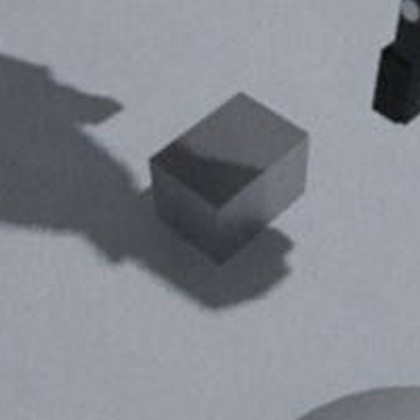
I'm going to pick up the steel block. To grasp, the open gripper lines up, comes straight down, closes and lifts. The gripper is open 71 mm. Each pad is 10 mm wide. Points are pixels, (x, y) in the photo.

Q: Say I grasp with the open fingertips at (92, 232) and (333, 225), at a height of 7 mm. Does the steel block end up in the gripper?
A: No.
